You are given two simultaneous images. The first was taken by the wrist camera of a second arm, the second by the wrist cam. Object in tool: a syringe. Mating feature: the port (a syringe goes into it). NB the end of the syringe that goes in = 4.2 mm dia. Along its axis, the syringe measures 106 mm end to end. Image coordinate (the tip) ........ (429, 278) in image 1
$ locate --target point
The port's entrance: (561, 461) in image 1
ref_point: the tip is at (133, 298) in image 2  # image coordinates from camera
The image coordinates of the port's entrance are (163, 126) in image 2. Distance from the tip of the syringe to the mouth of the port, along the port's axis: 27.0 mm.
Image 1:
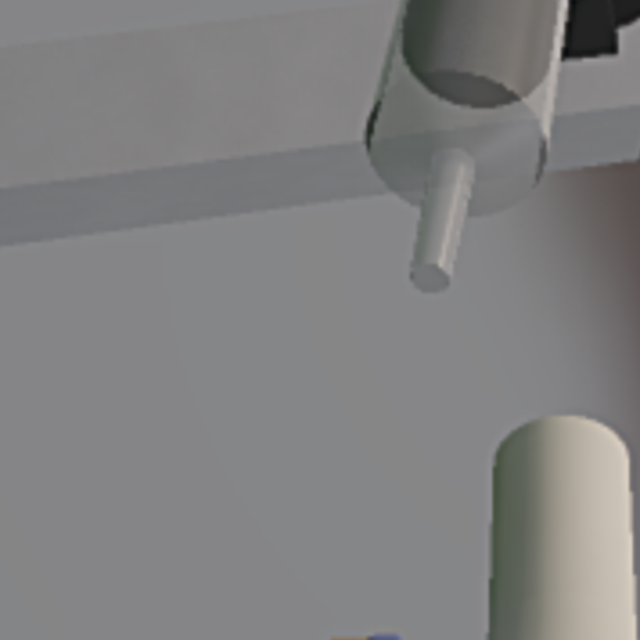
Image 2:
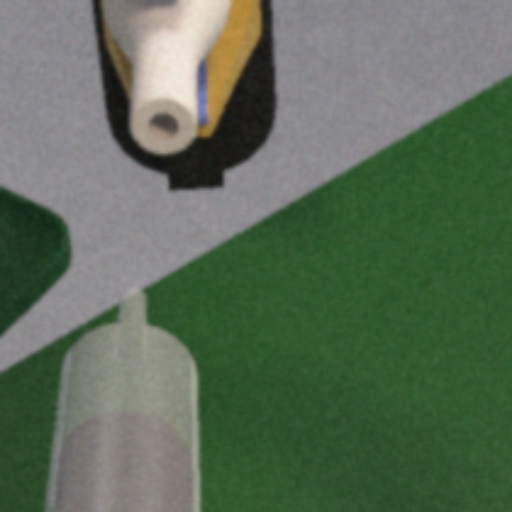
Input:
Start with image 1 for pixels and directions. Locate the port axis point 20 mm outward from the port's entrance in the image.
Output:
(560, 287)
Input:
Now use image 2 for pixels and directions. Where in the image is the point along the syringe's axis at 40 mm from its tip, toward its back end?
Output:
(124, 486)
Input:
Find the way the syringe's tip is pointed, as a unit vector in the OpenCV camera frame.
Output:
[-0.03, -0.56, 0.83]
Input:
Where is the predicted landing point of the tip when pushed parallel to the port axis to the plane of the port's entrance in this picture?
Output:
(138, 192)
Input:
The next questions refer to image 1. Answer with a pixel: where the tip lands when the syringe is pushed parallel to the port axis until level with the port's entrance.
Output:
(412, 508)
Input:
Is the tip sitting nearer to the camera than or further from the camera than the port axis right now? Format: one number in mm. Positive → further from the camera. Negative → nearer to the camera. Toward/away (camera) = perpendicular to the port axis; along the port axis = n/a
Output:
5
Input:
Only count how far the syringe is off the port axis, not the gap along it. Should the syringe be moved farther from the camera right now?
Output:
No
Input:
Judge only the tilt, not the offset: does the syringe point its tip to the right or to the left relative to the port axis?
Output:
left
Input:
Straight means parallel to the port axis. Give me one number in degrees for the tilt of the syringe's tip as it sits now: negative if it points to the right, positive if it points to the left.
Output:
+4.6°
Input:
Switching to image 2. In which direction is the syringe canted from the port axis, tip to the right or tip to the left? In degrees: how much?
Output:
left, 0.2°
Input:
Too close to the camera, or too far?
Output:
Too far.
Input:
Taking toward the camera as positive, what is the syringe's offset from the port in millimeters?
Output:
-12 mm
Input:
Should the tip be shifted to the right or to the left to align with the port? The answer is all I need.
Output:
right
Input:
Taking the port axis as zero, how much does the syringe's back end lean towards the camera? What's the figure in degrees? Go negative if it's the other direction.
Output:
4.7
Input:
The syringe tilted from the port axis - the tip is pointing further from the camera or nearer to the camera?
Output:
further
